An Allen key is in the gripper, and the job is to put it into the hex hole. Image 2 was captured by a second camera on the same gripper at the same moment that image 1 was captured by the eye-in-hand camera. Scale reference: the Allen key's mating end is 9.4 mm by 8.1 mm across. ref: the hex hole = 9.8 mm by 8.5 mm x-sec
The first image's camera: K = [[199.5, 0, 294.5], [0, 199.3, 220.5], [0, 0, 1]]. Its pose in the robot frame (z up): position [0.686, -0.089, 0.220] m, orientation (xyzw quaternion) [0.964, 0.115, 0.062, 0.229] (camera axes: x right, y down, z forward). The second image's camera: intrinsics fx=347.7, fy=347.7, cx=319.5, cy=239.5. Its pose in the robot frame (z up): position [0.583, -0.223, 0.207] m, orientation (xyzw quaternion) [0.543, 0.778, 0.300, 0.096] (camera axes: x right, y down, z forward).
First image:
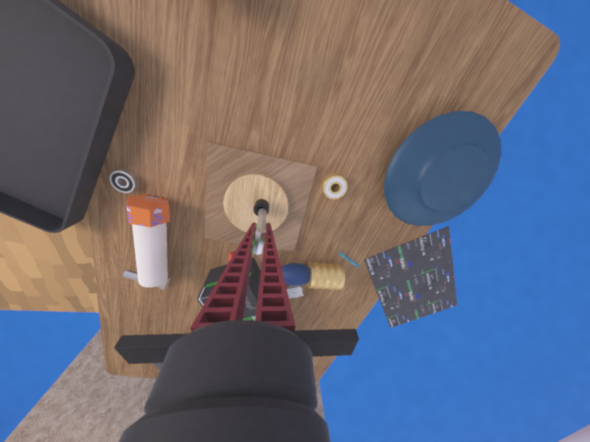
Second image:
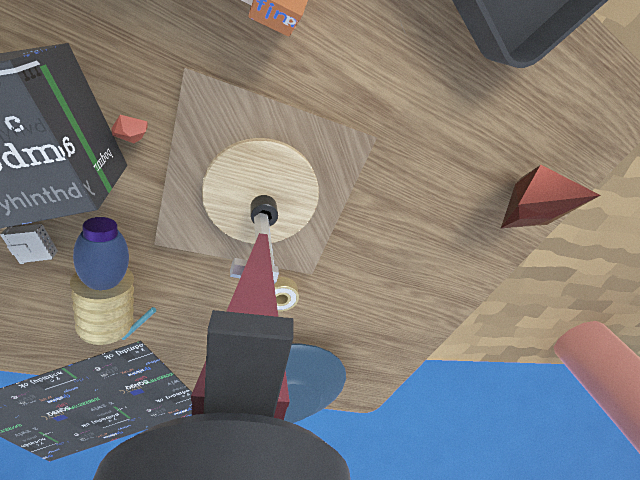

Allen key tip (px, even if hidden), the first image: [262, 211]
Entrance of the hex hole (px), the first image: [261, 210]
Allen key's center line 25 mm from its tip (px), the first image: [261, 222]
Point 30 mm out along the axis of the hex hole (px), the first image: [258, 223]
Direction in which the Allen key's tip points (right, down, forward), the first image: [-0.11, -0.44, 0.89]
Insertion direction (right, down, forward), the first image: [-0.07, -0.46, 0.89]
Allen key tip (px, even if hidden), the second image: [261, 218]
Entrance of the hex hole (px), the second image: [264, 216]
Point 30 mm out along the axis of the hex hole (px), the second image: [267, 245]
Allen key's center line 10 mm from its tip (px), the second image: [262, 228]
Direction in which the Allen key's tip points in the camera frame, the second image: [-0.19, -0.60, 0.77]
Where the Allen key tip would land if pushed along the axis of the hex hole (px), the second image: [261, 218]
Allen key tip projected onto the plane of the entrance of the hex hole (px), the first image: [262, 211]
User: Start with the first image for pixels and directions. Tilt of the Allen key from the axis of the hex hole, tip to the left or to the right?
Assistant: Left
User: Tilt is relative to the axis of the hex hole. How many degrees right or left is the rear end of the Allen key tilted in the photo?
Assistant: 2° right.
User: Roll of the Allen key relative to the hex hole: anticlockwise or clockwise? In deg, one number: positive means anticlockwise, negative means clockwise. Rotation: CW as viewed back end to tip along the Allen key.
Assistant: -2
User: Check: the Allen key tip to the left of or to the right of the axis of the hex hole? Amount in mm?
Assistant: 2 mm right
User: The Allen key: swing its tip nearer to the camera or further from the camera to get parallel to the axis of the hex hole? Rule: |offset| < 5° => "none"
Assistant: none
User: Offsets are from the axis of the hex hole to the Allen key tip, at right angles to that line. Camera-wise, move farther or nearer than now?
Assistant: Nearer
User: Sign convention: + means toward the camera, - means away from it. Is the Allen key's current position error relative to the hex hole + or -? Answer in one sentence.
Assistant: The error is -.
